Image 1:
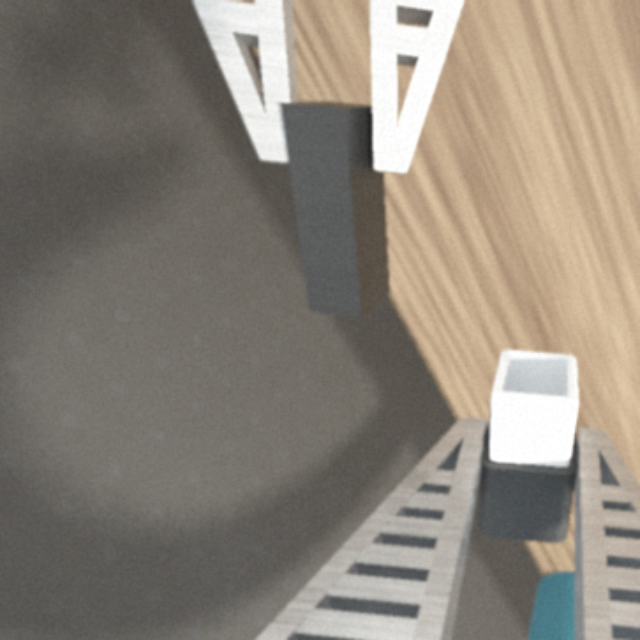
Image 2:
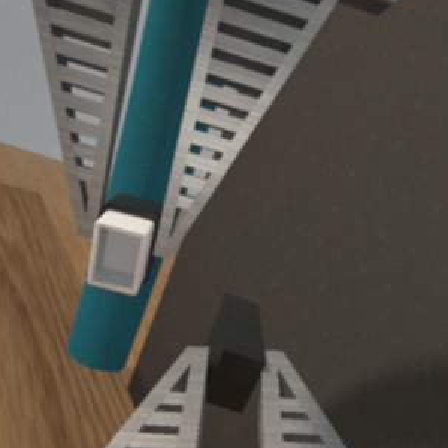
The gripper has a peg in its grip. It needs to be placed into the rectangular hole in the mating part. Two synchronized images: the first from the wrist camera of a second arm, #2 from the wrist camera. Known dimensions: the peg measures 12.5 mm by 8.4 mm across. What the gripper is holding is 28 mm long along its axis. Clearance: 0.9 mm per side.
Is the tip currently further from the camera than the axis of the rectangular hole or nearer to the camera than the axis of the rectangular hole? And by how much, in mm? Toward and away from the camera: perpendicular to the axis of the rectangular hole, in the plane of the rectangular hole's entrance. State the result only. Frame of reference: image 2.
further, 4.5 mm
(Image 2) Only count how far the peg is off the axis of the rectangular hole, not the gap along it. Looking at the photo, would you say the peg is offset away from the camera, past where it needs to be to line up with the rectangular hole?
Yes
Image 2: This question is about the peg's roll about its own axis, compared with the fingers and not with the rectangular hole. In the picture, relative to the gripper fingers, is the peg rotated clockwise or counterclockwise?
It's rotated clockwise.
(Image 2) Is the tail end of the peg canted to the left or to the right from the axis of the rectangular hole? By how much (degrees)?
left, 1 degree
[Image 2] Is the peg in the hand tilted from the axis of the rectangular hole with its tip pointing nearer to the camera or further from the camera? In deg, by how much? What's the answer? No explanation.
0 degrees
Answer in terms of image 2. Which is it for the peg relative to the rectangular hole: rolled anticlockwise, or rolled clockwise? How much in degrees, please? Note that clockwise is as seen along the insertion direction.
clockwise, 5 degrees
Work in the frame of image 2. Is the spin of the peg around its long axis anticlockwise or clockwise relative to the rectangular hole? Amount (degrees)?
clockwise, 5 degrees
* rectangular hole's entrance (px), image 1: (537, 373)
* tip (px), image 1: (352, 301)
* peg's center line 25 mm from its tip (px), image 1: (335, 126)
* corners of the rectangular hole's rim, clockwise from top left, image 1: (509, 352), (568, 357), (568, 397), (501, 391)
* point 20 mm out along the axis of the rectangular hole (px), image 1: (548, 247)
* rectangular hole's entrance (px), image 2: (116, 260)
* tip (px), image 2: (232, 320)
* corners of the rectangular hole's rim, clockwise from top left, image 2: (100, 227), (142, 238), (131, 291), (92, 281)
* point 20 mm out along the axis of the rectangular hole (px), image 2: (96, 291)
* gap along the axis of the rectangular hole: 7.9 mm
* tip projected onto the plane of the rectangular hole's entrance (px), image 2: (232, 307)
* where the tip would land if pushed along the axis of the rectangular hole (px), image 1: (356, 345)
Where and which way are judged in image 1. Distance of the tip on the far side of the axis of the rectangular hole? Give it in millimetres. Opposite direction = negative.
10.3
